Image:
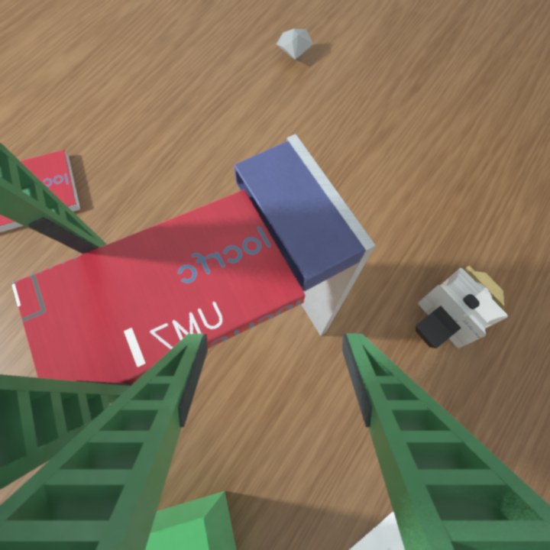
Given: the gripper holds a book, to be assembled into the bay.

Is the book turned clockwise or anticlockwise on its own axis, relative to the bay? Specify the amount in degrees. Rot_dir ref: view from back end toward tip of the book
Anticlockwise, 3 degrees
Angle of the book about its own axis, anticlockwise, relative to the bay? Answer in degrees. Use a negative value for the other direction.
3
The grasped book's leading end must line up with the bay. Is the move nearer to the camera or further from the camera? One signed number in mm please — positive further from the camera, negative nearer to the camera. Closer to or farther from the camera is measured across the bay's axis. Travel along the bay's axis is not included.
0.3
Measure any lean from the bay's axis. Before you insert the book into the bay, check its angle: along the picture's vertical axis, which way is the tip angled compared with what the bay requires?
Down
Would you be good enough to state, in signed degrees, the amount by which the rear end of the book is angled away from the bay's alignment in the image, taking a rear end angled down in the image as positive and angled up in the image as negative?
-3°
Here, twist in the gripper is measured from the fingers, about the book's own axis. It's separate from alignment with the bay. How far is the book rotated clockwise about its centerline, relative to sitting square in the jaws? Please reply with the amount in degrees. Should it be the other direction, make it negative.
-2
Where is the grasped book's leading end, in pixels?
(272, 243)
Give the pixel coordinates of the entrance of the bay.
(268, 227)
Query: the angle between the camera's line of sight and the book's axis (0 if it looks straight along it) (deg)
76 degrees
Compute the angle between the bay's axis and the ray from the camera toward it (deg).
76 degrees
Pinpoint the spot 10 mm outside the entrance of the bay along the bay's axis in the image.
(246, 237)
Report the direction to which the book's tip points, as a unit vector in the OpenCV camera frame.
[0.89, -0.41, 0.21]
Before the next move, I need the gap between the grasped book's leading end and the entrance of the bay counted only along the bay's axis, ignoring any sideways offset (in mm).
1.4 mm
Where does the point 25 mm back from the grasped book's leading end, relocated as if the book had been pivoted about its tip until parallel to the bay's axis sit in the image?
(218, 271)
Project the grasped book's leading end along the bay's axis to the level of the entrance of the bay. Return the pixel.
(275, 242)
